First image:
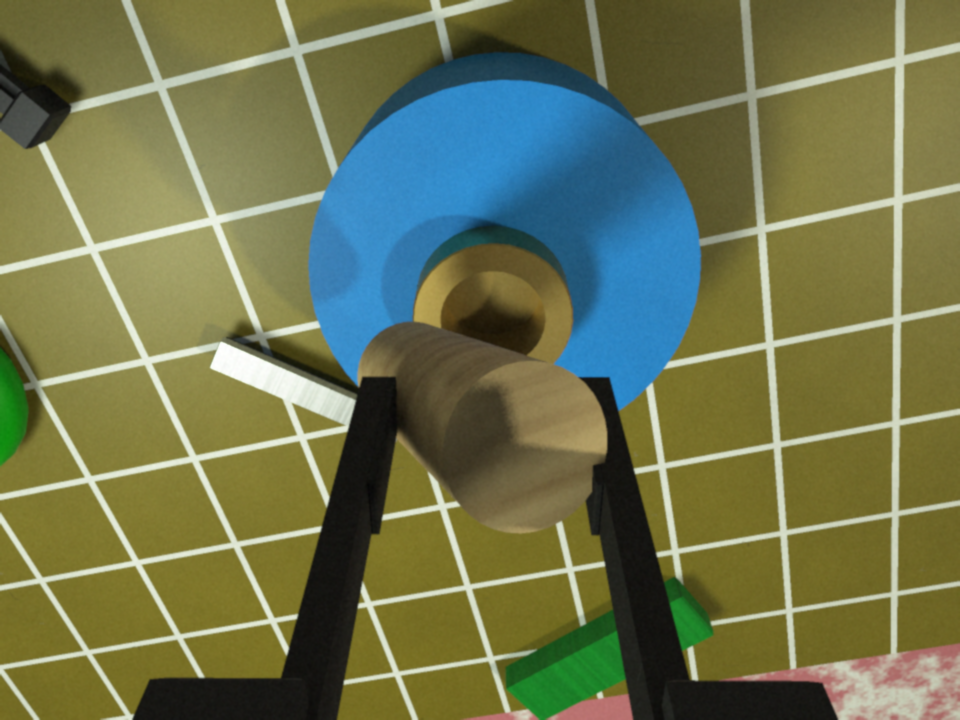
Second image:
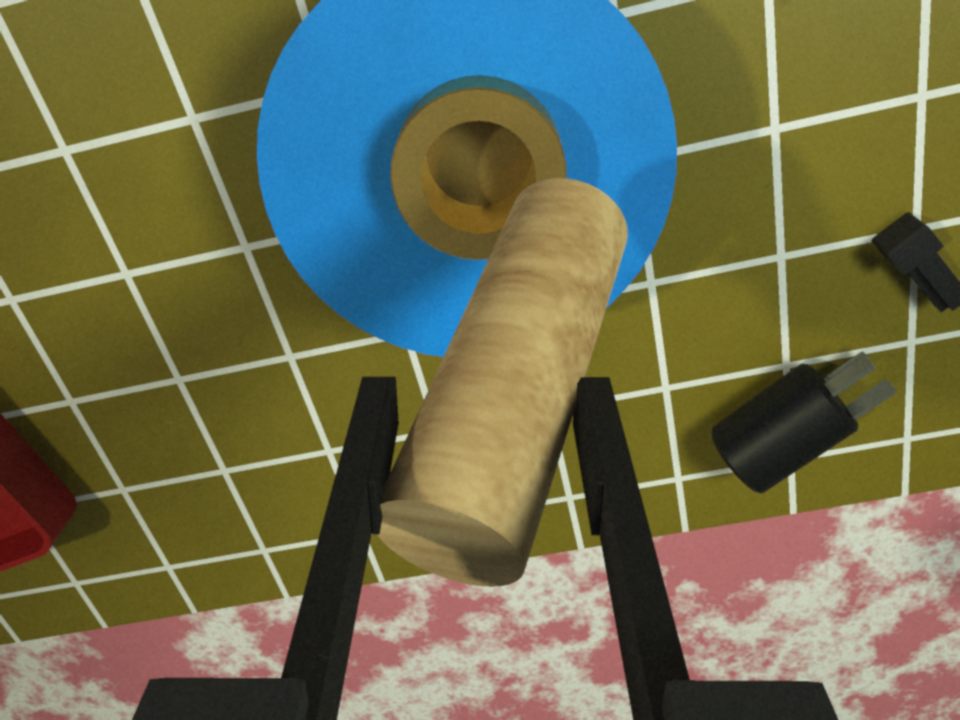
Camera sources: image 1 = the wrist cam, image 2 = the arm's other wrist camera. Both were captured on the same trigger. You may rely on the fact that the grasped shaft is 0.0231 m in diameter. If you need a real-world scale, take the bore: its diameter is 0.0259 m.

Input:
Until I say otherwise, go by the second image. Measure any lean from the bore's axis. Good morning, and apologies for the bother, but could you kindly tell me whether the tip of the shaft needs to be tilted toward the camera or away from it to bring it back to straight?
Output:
Away
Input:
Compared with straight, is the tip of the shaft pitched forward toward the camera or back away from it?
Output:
The tip is pitched forward toward the camera.
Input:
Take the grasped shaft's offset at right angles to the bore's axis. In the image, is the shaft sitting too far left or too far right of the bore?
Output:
Right
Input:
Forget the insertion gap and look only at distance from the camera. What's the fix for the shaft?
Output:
Move it toward the camera.
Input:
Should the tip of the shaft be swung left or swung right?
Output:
It should be swung left.
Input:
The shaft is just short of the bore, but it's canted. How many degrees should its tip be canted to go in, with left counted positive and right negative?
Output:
+20°
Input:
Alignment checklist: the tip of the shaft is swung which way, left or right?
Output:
right
